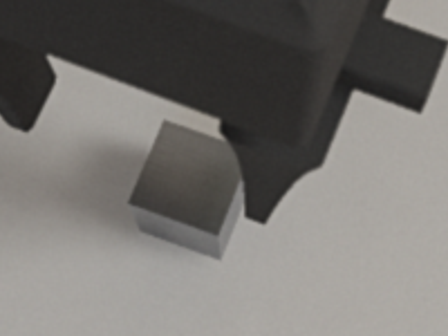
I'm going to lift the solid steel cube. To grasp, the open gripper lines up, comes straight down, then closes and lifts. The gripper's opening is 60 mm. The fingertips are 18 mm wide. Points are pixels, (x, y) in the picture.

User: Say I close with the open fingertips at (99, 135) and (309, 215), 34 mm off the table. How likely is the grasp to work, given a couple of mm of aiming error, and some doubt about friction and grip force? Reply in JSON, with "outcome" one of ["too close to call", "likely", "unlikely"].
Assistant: {"outcome": "unlikely"}
